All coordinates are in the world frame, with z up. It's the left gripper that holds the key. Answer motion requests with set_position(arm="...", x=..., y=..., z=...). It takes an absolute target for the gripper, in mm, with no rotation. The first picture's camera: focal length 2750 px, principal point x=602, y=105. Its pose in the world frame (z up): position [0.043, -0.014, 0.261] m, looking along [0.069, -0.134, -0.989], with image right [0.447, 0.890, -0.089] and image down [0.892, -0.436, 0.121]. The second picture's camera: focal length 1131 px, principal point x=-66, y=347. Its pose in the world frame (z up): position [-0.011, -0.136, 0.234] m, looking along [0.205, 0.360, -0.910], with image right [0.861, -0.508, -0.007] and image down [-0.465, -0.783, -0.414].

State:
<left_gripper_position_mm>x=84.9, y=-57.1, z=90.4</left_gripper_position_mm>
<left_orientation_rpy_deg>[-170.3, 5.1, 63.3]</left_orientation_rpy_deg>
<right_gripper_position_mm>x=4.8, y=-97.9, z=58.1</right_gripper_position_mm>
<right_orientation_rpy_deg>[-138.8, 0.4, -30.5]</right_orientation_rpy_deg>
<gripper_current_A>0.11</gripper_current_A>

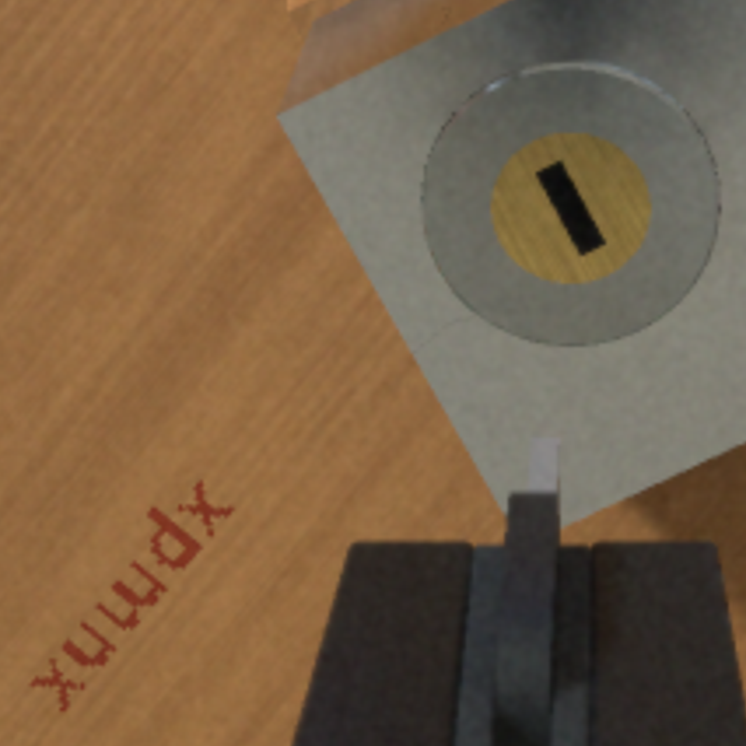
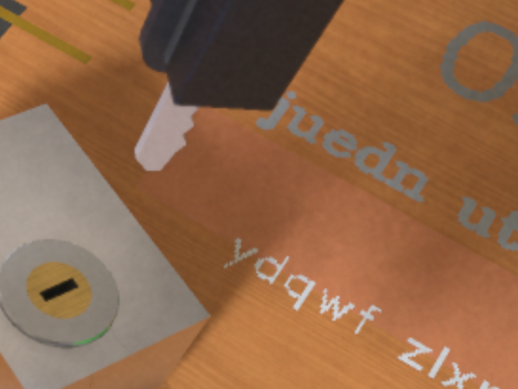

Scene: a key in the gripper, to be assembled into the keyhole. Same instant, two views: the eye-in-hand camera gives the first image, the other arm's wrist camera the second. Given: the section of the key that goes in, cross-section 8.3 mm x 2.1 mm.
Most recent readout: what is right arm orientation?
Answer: [-138.8, 0.4, -30.5]
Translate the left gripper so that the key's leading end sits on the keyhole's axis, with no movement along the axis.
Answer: set_position(arm="left", x=80.4, y=-53.4, z=91.3)
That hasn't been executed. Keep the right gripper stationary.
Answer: set_position(arm="right", x=4.8, y=-97.9, z=58.1)
